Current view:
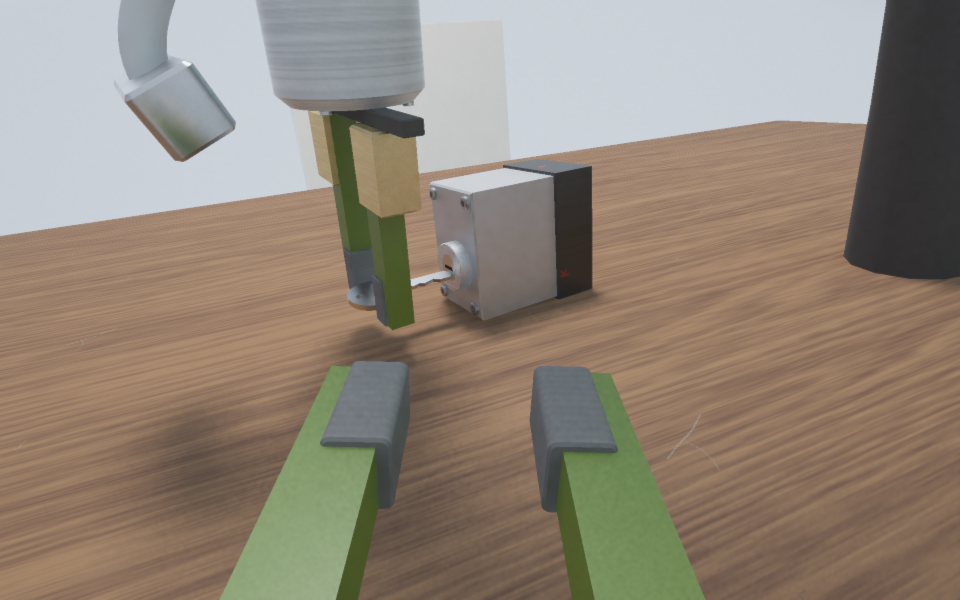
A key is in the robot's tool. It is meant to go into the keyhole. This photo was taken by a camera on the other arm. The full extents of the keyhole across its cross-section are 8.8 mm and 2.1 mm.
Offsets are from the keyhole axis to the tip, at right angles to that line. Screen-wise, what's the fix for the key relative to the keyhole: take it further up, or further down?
Take it further up on the screen.

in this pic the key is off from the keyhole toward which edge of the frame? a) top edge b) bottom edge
b

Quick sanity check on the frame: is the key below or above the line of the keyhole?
Below
